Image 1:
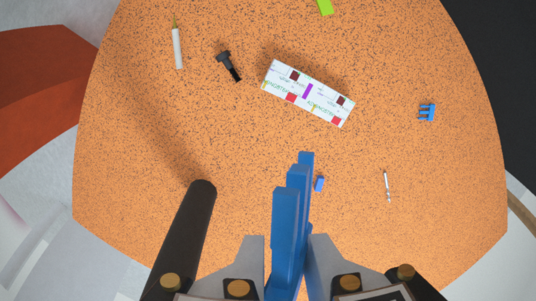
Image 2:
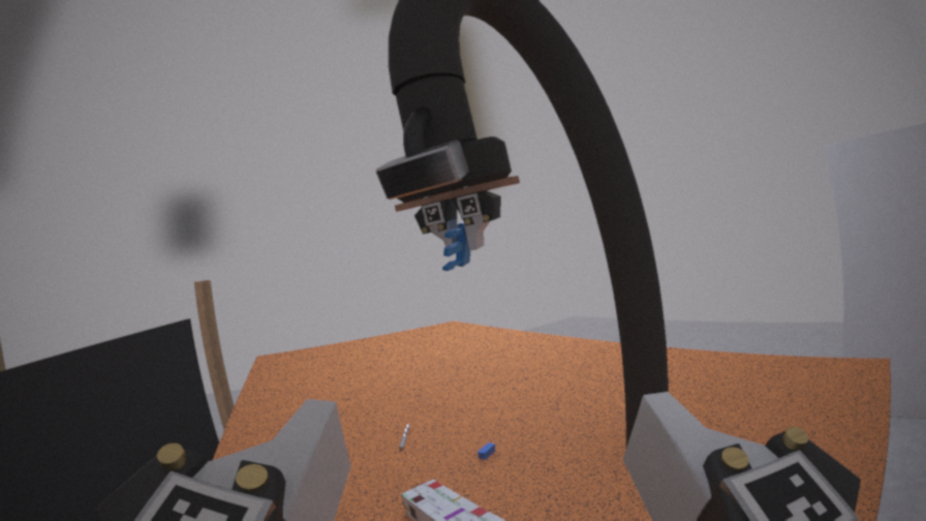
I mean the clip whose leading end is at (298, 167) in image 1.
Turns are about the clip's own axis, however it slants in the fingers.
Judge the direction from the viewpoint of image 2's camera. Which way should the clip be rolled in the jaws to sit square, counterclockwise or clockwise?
Counterclockwise

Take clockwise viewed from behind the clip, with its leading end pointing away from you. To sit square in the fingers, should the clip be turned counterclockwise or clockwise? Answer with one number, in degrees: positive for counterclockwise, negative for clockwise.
-18

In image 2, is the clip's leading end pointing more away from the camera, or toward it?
Toward

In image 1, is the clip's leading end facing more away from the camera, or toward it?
Toward

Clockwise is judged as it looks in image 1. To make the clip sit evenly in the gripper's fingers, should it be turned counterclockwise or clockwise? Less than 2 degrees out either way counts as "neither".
Counterclockwise
